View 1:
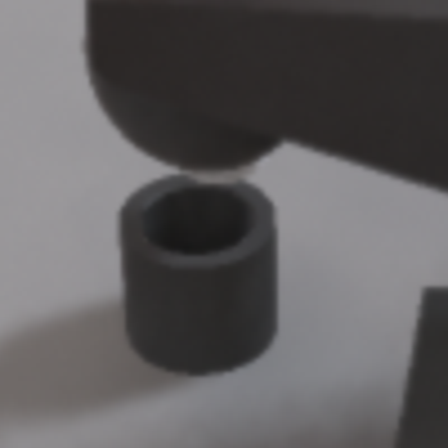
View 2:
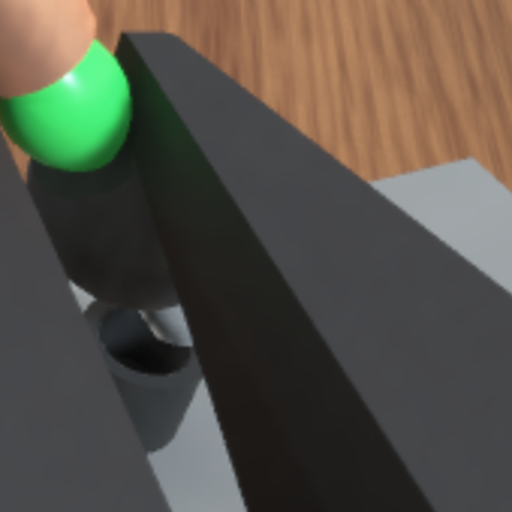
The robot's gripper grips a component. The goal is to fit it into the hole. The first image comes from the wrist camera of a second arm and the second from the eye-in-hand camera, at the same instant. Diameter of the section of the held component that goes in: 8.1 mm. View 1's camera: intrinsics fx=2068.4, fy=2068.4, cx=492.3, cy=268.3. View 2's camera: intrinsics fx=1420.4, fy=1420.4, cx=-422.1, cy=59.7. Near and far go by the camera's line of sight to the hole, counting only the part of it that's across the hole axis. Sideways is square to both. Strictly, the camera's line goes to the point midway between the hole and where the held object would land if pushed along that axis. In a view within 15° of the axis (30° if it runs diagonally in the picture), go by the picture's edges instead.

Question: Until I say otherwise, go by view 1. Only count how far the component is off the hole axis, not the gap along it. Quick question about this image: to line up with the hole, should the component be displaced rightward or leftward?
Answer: It should be displaced leftward.
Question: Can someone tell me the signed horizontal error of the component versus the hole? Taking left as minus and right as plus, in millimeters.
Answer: +1.9 mm
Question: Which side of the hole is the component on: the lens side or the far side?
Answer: the far side
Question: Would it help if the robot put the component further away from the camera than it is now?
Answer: No
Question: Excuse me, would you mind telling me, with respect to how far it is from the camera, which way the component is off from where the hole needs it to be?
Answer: Too far from the camera
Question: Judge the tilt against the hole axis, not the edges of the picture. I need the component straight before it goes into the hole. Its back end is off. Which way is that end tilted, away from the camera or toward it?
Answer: Toward the camera.
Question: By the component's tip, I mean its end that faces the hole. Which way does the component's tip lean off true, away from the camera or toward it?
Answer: Away
